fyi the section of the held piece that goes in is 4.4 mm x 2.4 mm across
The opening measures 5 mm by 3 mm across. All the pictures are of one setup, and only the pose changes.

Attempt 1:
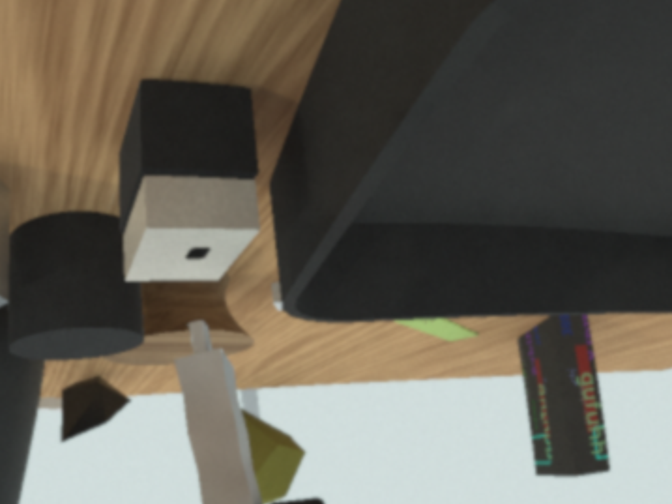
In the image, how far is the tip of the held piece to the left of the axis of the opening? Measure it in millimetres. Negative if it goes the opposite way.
0.8
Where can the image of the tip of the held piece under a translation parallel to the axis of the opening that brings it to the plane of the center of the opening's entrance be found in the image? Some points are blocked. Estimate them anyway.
[193, 261]

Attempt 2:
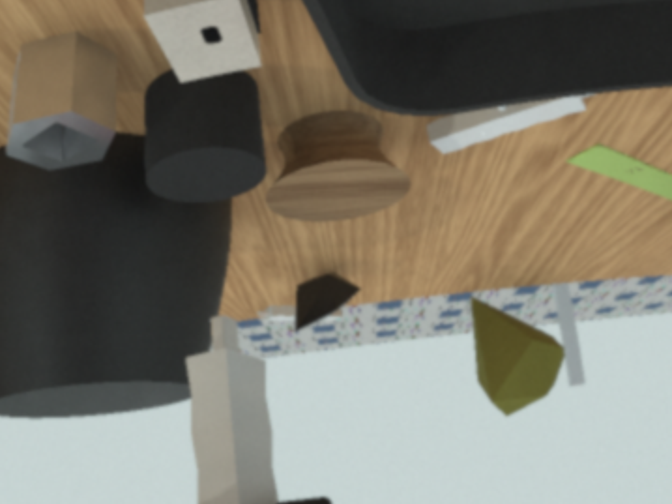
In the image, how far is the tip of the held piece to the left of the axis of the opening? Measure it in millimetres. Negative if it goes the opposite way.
1.3
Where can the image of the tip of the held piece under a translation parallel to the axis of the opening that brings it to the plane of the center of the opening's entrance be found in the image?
[204, 36]

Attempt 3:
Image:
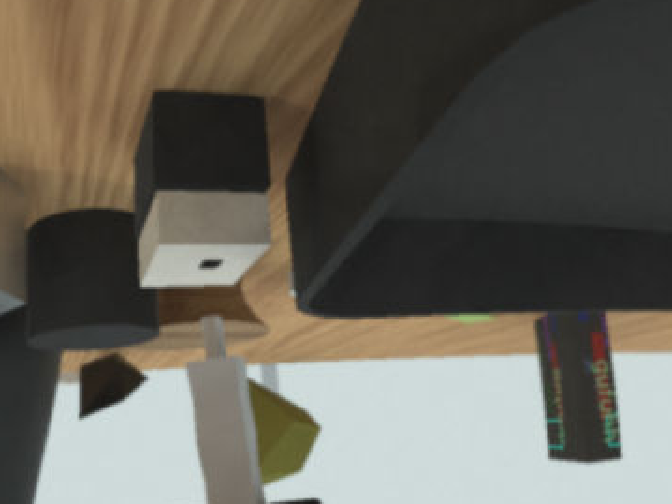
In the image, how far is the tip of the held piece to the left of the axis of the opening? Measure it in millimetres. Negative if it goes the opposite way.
0.5
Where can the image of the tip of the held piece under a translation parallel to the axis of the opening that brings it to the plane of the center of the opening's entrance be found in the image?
[207, 252]

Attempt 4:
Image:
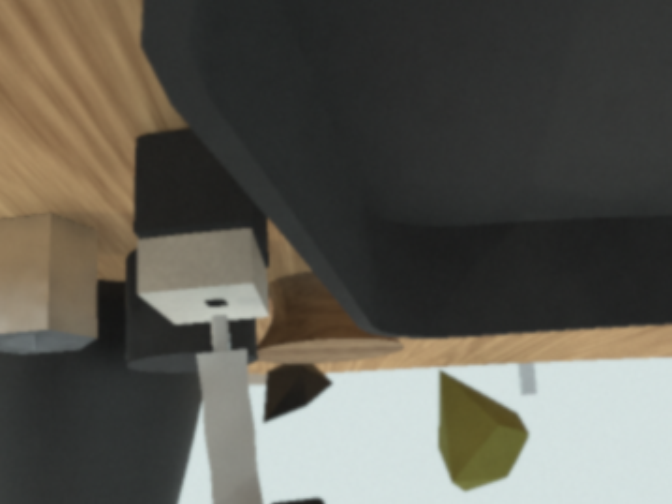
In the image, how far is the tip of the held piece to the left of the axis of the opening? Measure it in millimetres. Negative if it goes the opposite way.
-0.3
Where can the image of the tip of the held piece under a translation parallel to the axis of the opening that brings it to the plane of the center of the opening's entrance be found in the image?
[218, 301]

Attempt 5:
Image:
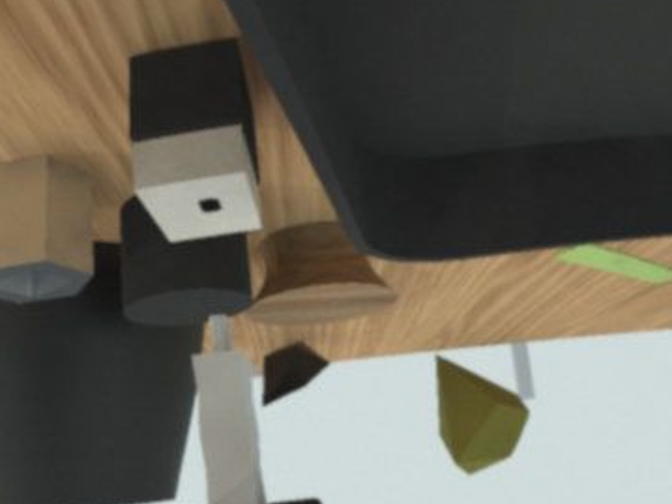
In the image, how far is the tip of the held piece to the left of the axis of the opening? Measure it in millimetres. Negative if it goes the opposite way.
0.0
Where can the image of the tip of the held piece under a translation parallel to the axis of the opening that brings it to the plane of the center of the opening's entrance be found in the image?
[210, 205]

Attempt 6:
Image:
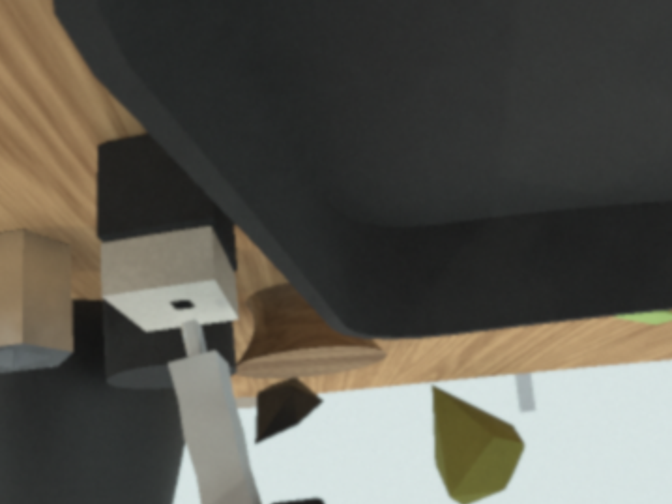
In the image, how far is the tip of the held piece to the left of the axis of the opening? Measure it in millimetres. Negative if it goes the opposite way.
-1.1
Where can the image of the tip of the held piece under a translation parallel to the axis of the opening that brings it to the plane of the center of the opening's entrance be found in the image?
[189, 303]

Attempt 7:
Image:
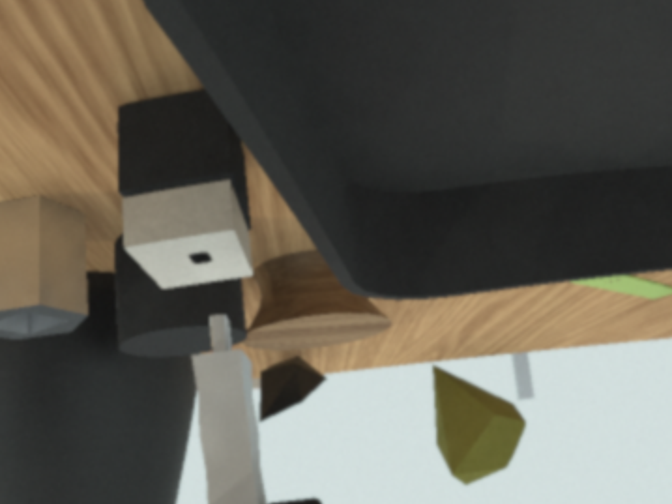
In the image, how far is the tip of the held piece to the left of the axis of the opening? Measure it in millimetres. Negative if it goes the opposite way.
-2.0
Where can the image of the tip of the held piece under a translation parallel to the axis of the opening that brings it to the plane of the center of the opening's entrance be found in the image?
[213, 250]

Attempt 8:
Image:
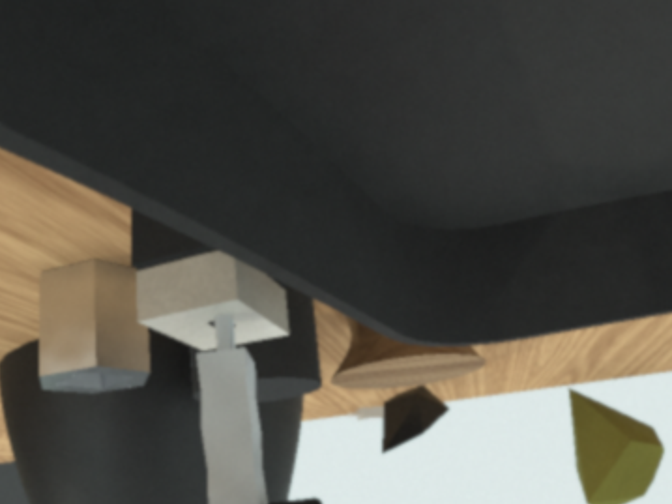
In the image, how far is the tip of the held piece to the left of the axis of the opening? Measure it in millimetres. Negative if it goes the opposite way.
-0.3
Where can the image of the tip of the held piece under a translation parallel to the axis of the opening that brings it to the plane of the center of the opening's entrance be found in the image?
[224, 318]
